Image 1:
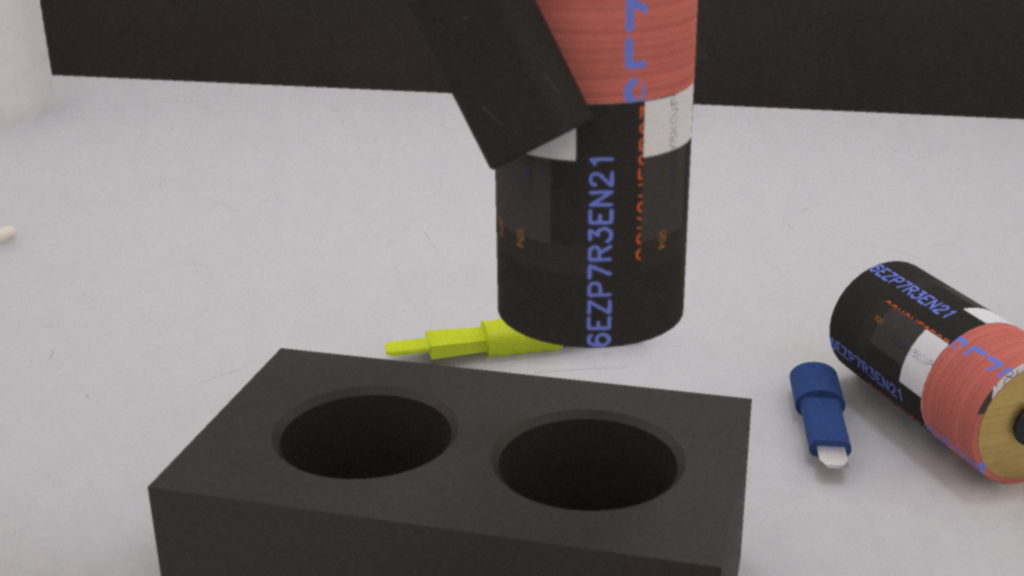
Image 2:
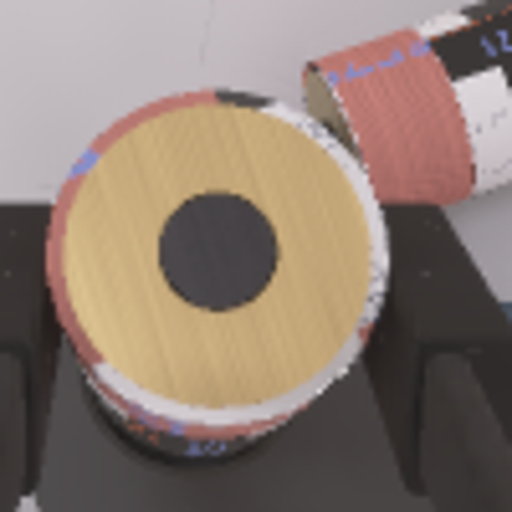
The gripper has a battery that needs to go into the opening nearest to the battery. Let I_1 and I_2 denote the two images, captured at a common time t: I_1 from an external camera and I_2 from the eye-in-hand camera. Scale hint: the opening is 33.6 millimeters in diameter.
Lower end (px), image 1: (590, 308)
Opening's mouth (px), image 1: (587, 456)
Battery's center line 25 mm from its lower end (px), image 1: (591, 174)
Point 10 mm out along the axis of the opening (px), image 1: (588, 409)
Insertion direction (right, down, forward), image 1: [0.01, 0.92, 0.40]
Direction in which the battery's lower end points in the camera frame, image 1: [0.01, 0.92, 0.40]
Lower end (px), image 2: (198, 335)
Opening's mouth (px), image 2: (192, 360)
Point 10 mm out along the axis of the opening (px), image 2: (194, 353)
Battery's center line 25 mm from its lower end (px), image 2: (204, 308)
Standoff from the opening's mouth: 30.5 mm
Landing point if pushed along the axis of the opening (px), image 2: (192, 360)
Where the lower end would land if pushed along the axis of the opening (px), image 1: (588, 456)
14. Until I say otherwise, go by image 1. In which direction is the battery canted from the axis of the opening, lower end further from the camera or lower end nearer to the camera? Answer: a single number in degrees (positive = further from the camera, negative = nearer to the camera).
0
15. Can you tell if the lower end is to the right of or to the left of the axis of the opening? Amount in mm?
0.1 mm right
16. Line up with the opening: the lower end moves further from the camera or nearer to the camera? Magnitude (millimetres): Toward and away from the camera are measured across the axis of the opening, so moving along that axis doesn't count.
0.0 mm
